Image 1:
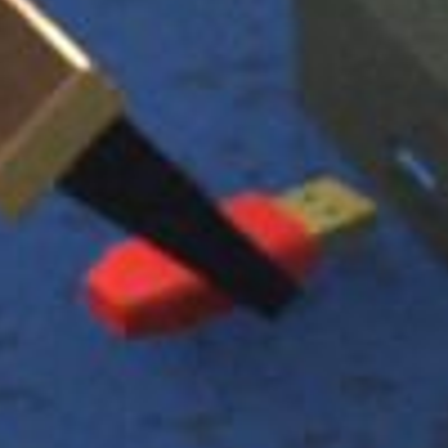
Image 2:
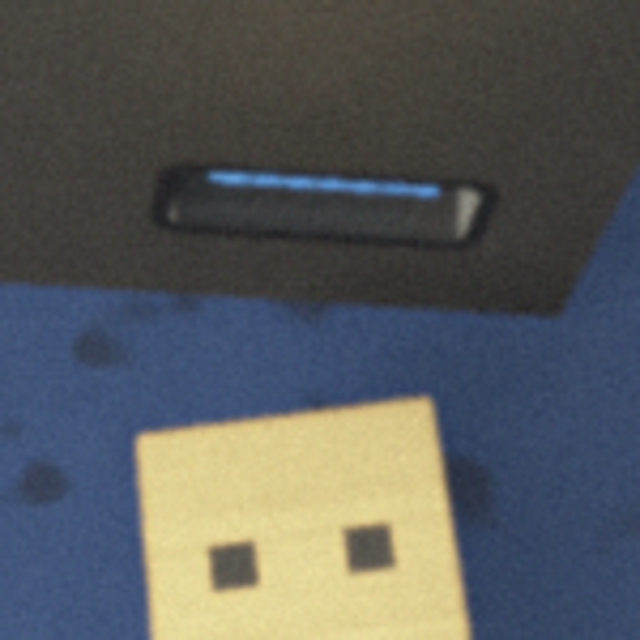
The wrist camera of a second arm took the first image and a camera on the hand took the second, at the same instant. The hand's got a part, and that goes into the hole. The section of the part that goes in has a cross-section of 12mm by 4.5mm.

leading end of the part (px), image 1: (354, 204)
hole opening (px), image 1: (411, 175)
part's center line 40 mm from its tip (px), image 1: (104, 307)
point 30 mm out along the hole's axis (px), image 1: (216, 232)
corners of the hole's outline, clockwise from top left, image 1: (390, 138), (434, 183), (433, 212), (390, 167)
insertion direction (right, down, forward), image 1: [0.87, -0.27, 0.42]
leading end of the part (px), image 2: (284, 430)
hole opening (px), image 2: (323, 206)
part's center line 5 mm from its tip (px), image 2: (300, 556)
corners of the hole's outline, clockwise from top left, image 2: (179, 170), (481, 190), (460, 241), (169, 222)
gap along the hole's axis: 0.0084 m
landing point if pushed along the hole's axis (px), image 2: (287, 236)
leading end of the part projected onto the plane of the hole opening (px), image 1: (407, 189)
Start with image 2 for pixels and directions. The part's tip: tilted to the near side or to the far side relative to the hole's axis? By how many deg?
near side, 1°
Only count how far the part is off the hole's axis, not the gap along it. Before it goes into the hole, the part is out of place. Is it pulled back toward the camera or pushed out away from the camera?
Pushed out
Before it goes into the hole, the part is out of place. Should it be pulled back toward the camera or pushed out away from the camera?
Pulled back
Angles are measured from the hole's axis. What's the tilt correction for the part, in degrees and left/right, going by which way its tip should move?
8° right
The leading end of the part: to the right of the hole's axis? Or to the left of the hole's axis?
left
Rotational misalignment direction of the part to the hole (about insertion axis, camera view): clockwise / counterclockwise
counterclockwise
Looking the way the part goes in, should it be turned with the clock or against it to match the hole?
With it
